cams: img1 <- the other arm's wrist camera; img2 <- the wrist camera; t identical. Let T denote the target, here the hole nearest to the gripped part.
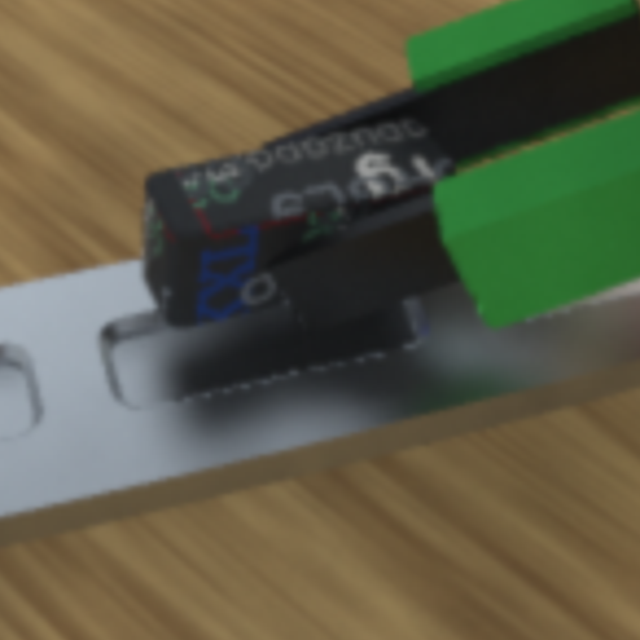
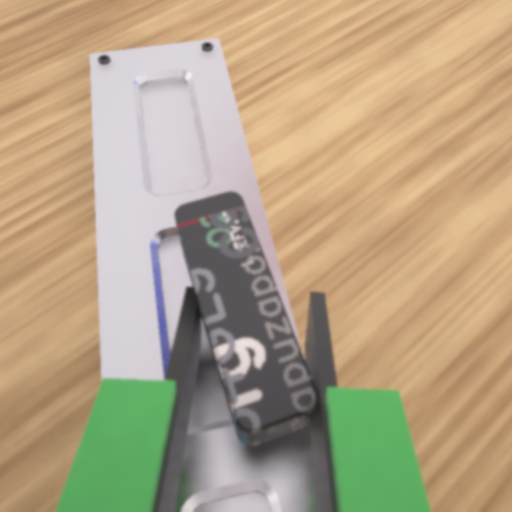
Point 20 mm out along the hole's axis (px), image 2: [192, 280]
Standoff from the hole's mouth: 4.6 mm
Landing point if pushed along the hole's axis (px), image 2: [240, 335]

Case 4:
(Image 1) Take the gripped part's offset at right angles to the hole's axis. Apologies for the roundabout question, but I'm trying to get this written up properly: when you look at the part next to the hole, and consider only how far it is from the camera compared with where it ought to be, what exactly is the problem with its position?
It's too far from the camera

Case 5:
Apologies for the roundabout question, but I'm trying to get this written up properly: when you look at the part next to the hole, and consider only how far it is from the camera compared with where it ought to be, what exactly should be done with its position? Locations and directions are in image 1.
Move it closer to the camera
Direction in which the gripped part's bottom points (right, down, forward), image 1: [-0.16, 0.71, 0.68]
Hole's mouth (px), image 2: [199, 314]
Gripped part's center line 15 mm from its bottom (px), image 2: [240, 309]

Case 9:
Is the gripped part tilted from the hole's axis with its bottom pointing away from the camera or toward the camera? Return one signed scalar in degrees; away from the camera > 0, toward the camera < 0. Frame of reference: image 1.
-1
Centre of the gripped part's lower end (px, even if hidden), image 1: [291, 268]

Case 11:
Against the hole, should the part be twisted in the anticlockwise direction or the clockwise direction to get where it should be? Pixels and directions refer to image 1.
clockwise

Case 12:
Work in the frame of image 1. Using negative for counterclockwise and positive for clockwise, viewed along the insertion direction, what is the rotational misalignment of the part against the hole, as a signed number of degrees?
-7°
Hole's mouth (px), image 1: [264, 332]
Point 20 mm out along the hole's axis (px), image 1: [263, 254]

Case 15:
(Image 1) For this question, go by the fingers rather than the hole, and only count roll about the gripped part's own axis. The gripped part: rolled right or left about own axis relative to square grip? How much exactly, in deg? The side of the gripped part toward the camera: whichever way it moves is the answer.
21 degrees right
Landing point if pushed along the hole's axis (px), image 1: [291, 285]
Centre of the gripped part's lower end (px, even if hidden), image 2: [240, 328]

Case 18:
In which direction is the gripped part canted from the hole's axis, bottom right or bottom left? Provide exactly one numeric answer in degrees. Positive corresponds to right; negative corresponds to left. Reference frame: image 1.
-5
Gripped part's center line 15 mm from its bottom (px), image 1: [300, 207]
